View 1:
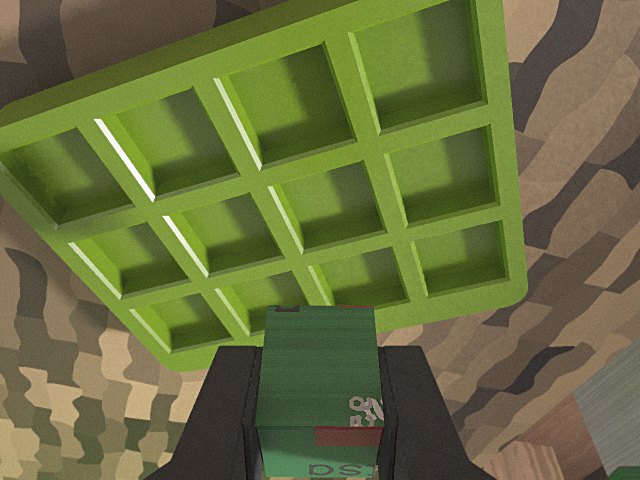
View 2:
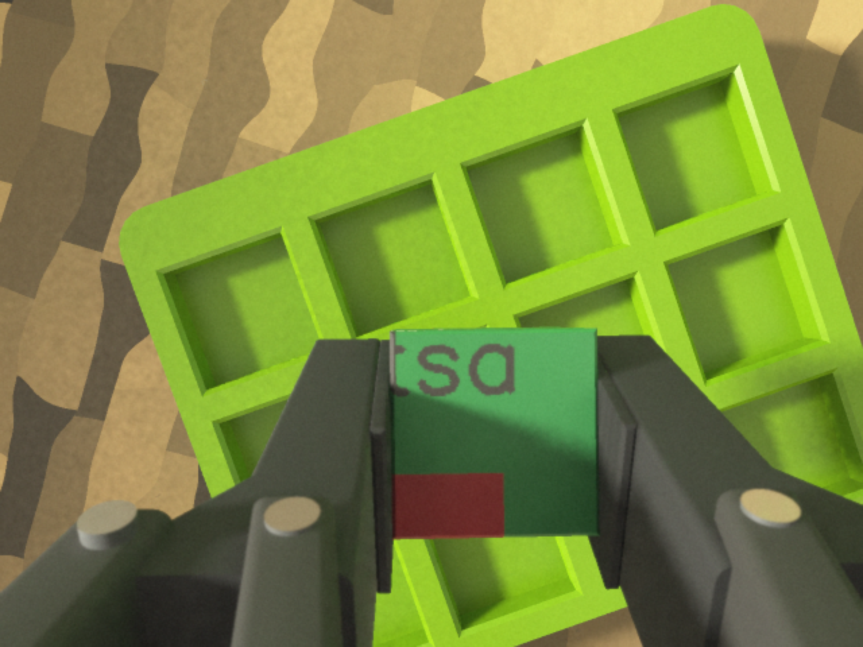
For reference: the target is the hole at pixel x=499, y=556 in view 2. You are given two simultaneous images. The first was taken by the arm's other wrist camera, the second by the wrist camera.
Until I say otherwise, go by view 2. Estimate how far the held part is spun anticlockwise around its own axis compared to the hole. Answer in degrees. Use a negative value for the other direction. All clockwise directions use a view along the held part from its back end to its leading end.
-19

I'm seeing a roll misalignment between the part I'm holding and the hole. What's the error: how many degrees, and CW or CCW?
19° CW

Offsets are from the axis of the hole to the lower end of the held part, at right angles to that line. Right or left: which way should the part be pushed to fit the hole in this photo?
It should be pushed to the right.

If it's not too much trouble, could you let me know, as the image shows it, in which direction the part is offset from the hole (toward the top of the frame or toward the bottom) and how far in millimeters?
Toward the top of the frame, 41.4 mm

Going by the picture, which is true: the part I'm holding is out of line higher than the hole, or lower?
higher

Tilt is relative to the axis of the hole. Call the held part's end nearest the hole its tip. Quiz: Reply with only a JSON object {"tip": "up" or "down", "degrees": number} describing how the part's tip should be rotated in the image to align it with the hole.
{"tip": "up", "degrees": 2}

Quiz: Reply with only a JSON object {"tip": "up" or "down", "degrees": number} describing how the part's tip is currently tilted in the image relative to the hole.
{"tip": "down", "degrees": 2}
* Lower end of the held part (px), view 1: [320, 335]
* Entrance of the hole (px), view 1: [288, 111]
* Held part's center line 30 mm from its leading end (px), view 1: [319, 449]
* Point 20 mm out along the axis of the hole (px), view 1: [285, 151]
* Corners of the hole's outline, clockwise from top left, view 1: [218, 80], [321, 45], [353, 140], [261, 167]
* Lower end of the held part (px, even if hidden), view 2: [474, 405]
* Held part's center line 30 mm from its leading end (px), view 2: [494, 432]
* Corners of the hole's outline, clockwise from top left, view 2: [421, 519], [537, 478], [577, 592], [462, 632]
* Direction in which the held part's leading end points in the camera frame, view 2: [-0.02, 0.00, 1.00]
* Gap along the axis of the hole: 42.6 mm
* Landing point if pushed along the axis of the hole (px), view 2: [460, 375]
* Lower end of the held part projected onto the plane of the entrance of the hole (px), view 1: [320, 228]

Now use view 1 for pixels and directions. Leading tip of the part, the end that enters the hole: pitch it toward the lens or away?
Away
